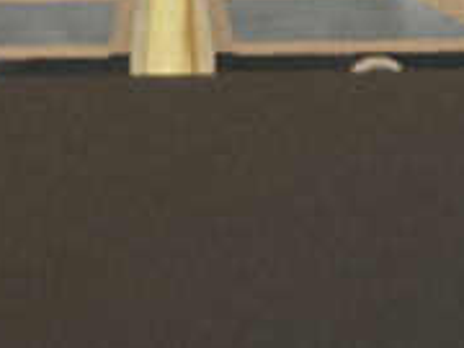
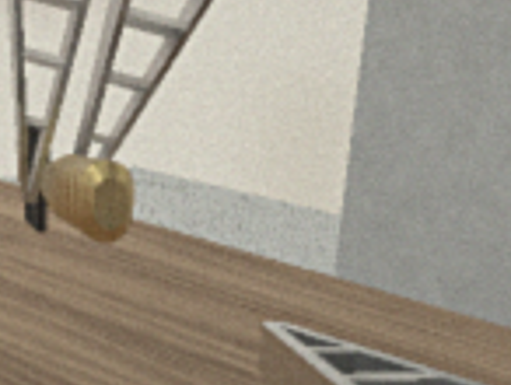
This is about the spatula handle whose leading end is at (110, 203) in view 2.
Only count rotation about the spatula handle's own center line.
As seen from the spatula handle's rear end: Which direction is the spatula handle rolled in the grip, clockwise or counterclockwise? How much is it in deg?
12° clockwise
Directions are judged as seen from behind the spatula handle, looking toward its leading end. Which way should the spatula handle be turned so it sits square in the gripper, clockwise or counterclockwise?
counterclockwise
